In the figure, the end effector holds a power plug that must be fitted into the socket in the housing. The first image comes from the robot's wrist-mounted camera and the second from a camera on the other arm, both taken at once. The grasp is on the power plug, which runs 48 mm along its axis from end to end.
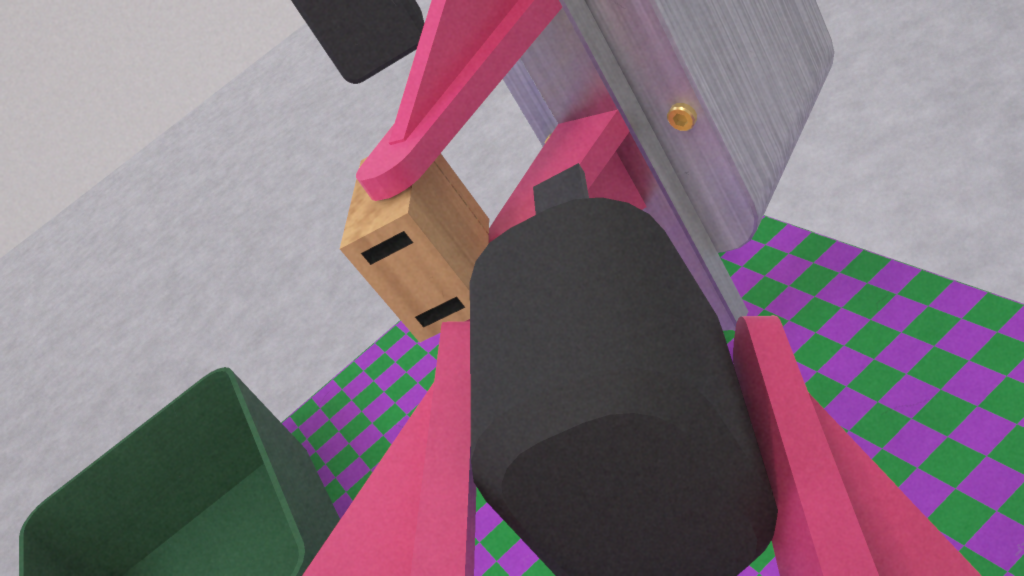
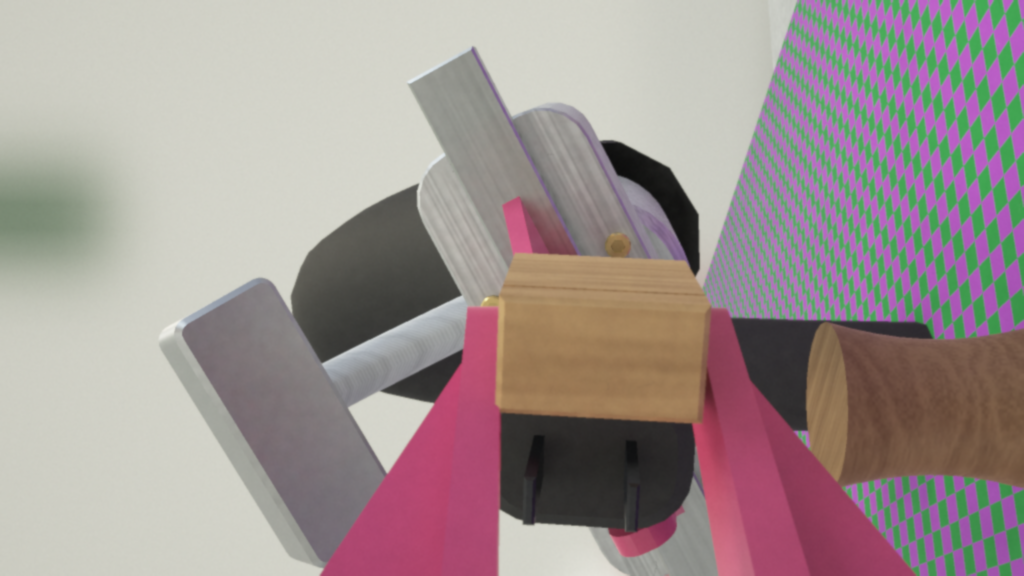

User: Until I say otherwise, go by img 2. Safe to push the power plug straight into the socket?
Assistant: Not yet. Move the power plug 2.5 mm right and 26.2 mm toward the camera. Then guide it straight in.

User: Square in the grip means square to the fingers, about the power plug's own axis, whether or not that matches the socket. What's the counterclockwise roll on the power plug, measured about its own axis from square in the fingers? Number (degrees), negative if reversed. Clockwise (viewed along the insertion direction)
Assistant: 30

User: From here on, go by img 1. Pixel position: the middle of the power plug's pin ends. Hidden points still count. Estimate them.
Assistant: (583, 215)

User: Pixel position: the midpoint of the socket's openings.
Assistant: (414, 280)

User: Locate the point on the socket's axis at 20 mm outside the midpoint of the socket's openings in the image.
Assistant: (400, 379)

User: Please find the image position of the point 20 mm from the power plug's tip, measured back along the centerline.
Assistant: (600, 316)

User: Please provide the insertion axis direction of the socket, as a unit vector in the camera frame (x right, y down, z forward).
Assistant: [0.01, -0.60, 0.80]

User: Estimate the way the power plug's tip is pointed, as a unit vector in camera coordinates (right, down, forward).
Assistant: [-0.04, -0.61, 0.79]

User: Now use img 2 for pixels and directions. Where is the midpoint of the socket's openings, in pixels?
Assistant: (597, 305)

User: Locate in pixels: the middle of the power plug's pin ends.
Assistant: (580, 505)

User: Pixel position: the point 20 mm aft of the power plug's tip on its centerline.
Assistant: (584, 453)

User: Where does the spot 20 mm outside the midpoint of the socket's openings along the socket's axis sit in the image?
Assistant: (594, 273)

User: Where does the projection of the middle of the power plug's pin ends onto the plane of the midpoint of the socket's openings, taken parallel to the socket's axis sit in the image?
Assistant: (580, 523)

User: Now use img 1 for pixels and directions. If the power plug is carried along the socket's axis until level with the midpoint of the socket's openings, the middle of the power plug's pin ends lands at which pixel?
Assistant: (581, 192)

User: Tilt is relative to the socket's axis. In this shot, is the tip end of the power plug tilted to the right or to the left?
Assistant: It's tilted to the left.

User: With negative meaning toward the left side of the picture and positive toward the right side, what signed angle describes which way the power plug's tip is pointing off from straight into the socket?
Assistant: -2°
